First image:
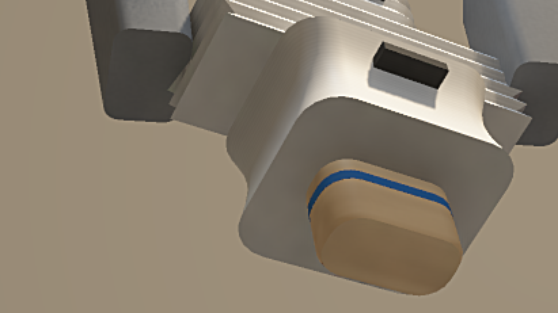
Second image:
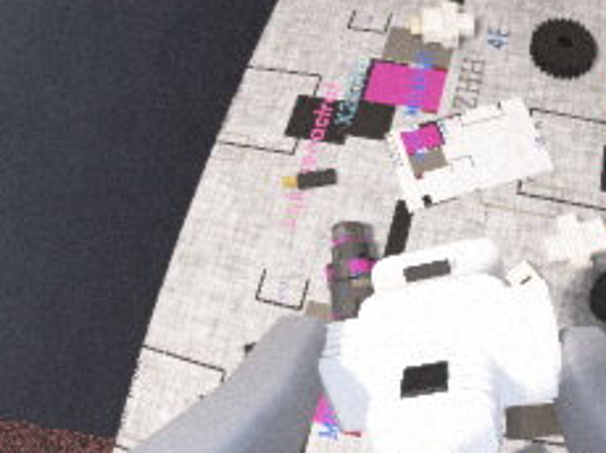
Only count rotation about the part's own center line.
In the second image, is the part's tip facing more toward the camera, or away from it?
away

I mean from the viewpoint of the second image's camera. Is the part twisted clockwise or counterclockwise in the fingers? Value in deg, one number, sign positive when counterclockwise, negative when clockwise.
+15.9
